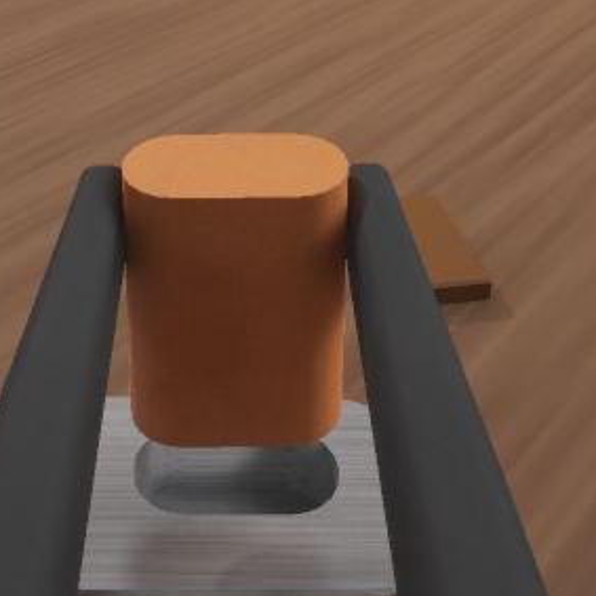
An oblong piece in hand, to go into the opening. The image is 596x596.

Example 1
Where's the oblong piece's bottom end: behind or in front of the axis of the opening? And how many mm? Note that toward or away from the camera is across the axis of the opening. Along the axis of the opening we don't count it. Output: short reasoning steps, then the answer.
Bottom at (236, 404), opening at (236, 469)
Gap along the axis ≈ 13.8 mm
Pushed straight in, it lands at (231, 489)
Its miss has a component of 20.4 px toward the viewer
Scale that way ≈ 6.02 px/mm
Offset = 20.4 / 6.02 = 3.4 mm
=> in front, 3.4 mm

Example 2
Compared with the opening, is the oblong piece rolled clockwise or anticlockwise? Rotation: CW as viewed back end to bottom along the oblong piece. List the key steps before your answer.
Across its bottom, its midline runs from (132, 405) to (340, 403)
Matched to the opening, that would run from (131, 408) to (339, 401)
So it's rolled about 2° clockwise
=> clockwise

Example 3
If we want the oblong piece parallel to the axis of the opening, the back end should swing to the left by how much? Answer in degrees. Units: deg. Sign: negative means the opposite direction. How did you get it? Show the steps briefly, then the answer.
Bottom at (236, 404)
30 mm back along its center line: (235, 203)
If it were straight, that would be at (247, 203)
The difference has a component of 12.2 px to the left
At about 8.15 px/mm, that's 12.2 / 8.15 = 1.5 mm
Its back end leans asin(1.5 / 30) = 3° that way, so its bottom points to the right
=> -3

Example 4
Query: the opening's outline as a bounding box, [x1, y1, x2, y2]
[133, 427, 338, 514]

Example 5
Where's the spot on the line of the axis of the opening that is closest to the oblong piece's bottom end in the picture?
(241, 385)
